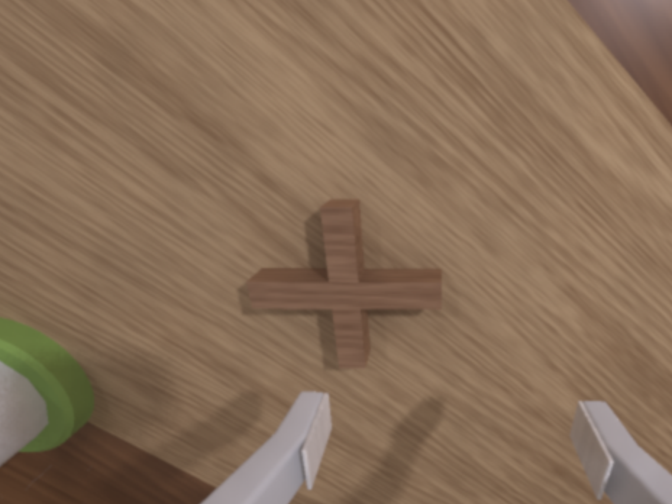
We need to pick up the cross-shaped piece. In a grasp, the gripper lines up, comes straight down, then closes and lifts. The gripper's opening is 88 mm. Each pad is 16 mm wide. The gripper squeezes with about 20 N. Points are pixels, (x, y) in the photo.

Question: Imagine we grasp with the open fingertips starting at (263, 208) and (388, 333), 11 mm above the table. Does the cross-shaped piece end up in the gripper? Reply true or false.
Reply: true
